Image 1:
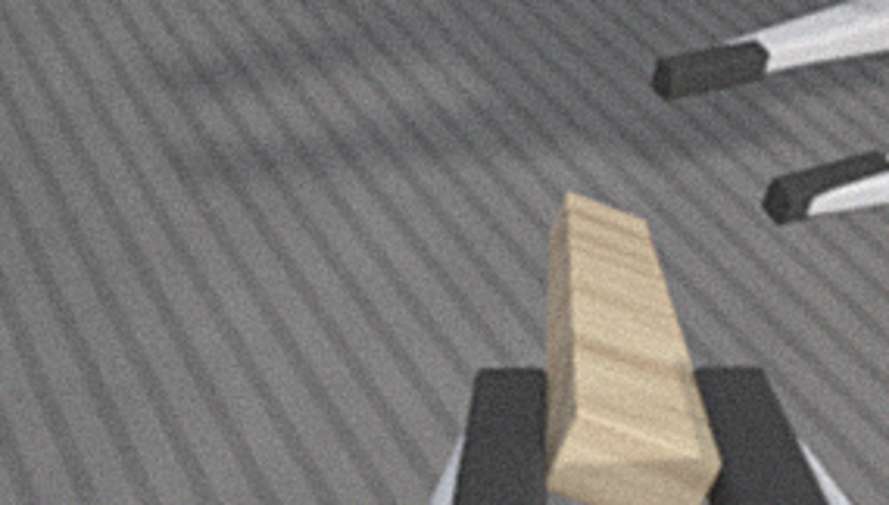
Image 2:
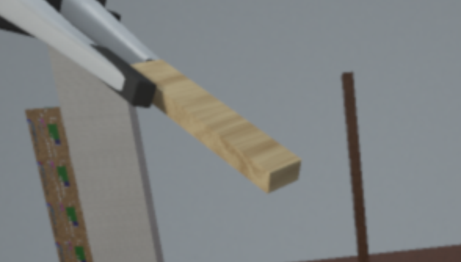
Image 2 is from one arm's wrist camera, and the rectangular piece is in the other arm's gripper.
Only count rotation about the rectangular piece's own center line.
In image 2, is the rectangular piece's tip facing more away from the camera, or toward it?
toward
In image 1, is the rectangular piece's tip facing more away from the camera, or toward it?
away
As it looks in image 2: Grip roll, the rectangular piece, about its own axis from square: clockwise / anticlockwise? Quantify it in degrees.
anticlockwise, 22°
